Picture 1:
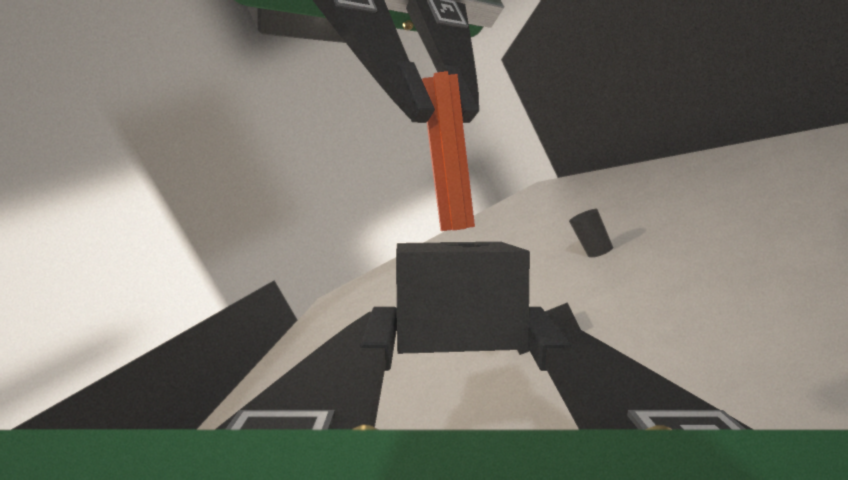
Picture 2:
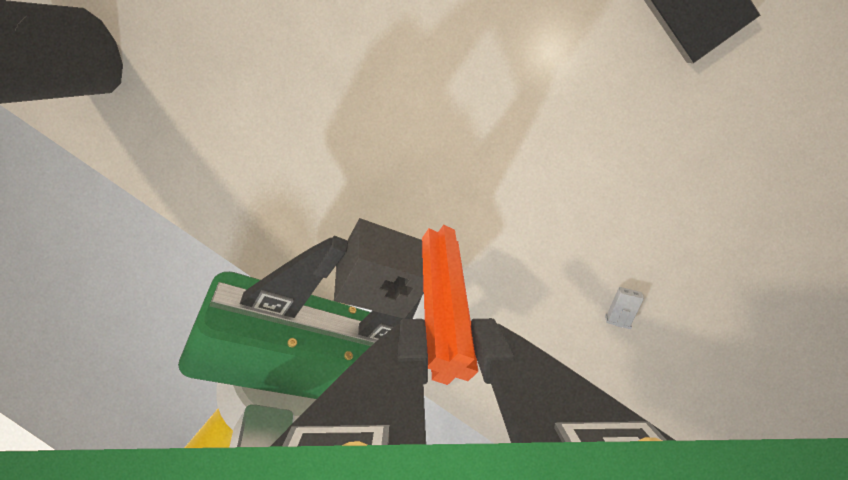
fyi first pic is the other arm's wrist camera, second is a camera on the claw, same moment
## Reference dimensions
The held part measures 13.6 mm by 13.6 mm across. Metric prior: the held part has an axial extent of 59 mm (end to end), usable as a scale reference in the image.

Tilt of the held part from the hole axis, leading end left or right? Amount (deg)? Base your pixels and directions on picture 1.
right, 6.8°
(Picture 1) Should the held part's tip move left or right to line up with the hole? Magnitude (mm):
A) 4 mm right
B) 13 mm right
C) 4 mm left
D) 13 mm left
A
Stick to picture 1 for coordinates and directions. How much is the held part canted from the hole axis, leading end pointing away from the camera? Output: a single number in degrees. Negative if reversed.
1.1
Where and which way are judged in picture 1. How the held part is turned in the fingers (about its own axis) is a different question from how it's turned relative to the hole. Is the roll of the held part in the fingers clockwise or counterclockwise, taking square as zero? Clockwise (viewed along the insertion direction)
clockwise
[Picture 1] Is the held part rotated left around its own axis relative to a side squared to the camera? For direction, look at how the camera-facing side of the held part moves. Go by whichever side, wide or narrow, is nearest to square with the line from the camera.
no
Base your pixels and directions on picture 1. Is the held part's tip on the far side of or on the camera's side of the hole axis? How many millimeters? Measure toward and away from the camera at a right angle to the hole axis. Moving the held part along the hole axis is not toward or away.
far side, 34 mm
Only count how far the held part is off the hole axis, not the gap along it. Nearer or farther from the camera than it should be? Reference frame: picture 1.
farther
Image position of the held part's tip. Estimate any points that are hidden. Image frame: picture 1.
[457, 228]
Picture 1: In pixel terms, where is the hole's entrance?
[469, 244]
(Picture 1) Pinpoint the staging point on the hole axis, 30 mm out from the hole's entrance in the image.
[469, 147]
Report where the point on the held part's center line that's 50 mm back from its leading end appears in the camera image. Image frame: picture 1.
[442, 102]
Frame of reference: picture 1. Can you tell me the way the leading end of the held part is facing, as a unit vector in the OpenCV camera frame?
[0.13, 0.99, 0.09]
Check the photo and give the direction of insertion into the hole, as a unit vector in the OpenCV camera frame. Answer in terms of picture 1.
[0.01, 1.00, 0.08]
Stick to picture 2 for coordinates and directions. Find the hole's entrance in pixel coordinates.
[397, 288]
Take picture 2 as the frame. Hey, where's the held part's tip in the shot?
[440, 239]
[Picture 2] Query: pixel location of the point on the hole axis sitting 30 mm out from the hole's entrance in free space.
[402, 345]
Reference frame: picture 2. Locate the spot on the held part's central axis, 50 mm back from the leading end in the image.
[449, 341]
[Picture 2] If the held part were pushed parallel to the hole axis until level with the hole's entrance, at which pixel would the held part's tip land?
[439, 234]
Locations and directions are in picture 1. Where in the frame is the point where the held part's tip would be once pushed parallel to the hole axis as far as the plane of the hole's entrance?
[457, 236]
